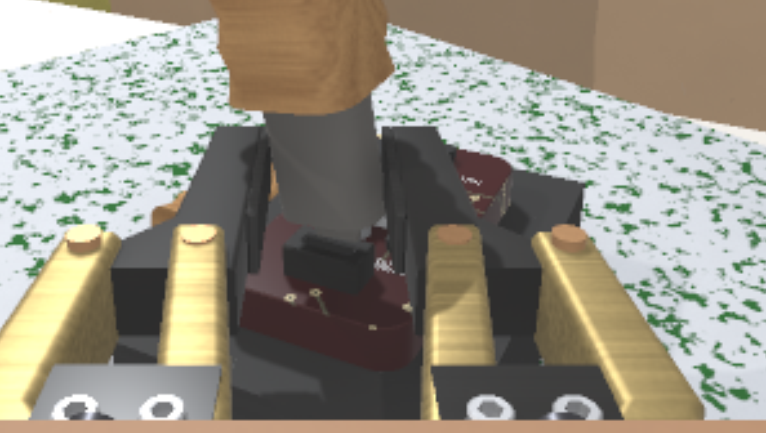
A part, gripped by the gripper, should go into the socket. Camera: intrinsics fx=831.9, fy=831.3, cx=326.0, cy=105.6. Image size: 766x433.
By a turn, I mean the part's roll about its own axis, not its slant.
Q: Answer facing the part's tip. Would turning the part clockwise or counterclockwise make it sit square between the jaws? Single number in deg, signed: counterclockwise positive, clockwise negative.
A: -30
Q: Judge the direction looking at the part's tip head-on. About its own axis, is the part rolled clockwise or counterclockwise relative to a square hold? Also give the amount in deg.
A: Counterclockwise, 30°
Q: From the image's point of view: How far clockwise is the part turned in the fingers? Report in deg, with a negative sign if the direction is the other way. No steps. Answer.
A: 30
